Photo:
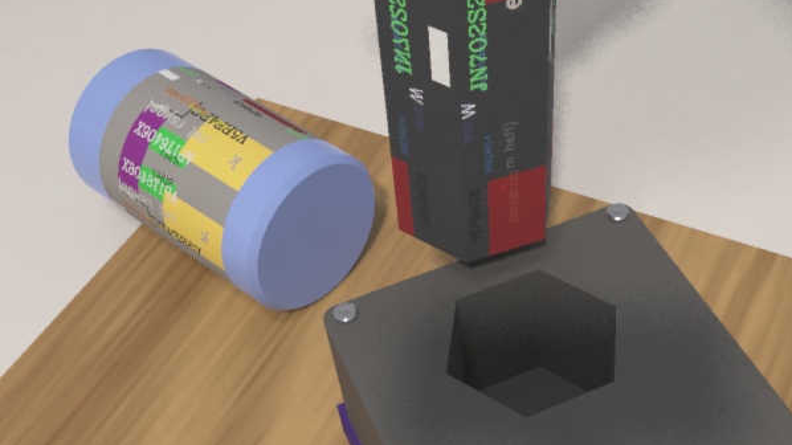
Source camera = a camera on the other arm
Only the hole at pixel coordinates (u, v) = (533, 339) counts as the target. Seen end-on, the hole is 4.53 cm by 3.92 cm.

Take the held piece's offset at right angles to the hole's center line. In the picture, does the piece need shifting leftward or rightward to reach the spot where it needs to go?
It needs shifting rightward.
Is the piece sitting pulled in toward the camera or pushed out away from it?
Pushed out away from the camera, 34 mm.
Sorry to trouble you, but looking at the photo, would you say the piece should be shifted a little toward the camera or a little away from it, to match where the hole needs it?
toward
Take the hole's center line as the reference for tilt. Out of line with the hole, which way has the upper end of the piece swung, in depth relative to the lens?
Away from the lens
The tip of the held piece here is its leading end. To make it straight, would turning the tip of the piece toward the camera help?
No
